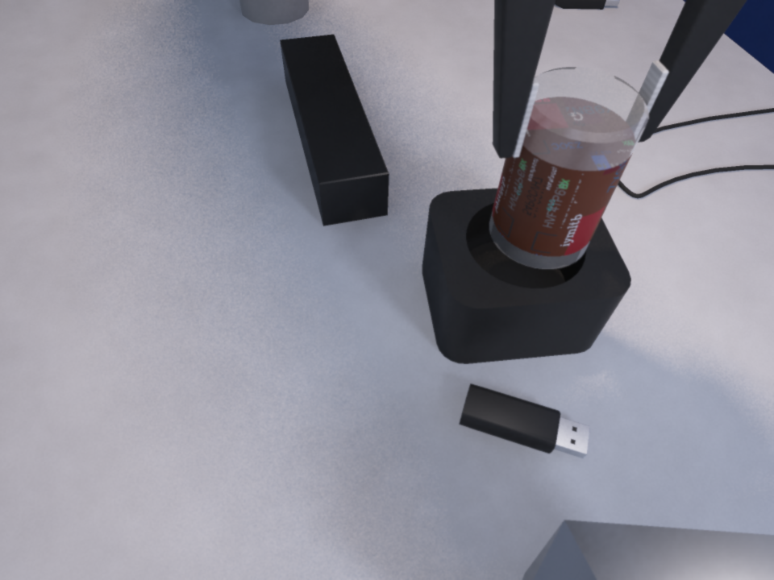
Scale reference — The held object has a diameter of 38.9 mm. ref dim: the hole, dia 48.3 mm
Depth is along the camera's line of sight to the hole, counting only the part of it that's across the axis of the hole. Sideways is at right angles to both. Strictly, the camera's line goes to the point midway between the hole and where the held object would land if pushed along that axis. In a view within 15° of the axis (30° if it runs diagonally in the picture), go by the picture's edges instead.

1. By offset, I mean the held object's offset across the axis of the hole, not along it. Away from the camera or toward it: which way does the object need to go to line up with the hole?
toward
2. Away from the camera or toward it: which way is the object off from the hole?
away
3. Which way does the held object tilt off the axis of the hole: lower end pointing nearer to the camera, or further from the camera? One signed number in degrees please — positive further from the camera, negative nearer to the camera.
0
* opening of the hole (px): [525, 241]
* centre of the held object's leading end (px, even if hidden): [536, 234]
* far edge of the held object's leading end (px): [546, 206]
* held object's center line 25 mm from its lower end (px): [553, 187]
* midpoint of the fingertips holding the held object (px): [570, 145]
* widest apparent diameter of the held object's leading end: 89 px
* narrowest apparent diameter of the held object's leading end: 61 px
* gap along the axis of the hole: 3.4 mm
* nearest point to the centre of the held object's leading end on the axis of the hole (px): [527, 235]
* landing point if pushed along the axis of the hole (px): [534, 240]
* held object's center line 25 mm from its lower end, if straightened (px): [554, 187]
